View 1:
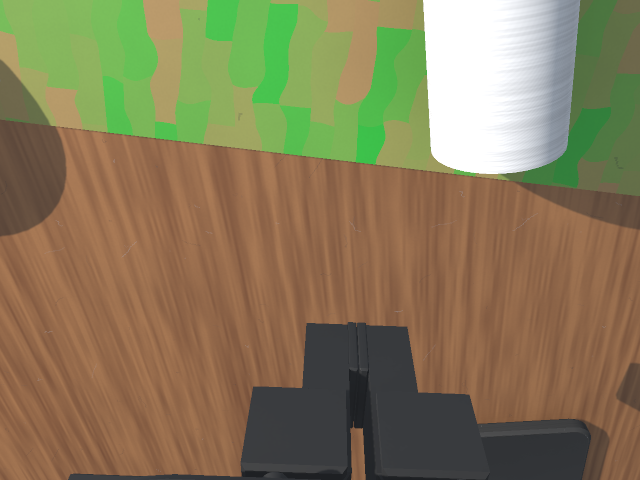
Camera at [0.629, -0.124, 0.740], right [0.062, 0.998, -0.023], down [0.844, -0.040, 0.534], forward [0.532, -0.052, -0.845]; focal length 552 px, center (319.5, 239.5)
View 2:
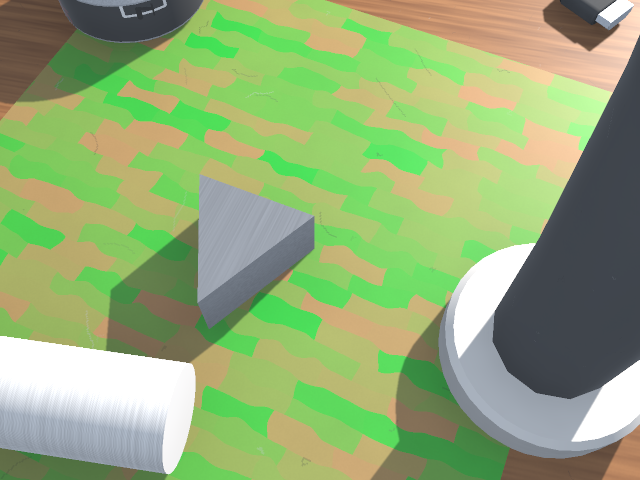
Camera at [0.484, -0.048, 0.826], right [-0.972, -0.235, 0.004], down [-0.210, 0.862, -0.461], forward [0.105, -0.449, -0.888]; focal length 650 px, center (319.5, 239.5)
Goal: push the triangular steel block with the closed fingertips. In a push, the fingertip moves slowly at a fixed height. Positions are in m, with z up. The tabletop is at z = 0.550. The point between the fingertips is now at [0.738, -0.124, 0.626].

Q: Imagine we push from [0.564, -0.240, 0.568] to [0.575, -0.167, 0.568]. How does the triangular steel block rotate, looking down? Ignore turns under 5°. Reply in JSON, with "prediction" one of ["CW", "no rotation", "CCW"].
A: {"prediction": "CCW"}
